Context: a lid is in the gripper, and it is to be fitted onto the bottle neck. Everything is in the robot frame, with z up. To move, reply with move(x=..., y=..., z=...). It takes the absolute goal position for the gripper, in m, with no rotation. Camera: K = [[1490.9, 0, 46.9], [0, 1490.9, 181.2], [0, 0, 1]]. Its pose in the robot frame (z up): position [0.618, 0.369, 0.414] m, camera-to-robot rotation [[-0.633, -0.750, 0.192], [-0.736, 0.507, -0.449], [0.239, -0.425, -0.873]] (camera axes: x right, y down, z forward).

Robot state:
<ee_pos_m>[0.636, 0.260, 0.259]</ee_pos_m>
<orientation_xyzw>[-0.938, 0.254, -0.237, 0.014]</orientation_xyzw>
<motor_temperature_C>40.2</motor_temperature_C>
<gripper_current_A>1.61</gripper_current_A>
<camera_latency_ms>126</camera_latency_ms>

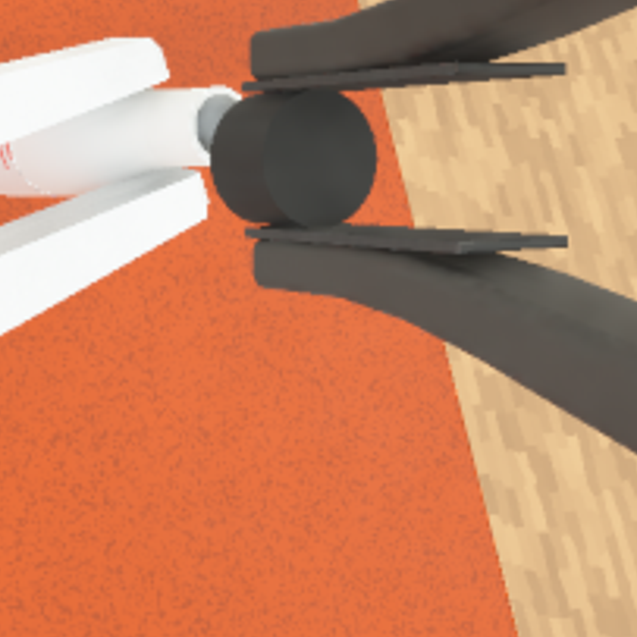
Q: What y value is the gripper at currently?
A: 0.260
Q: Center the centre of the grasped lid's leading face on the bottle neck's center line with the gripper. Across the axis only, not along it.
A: move(x=0.639, y=0.257, z=0.261)
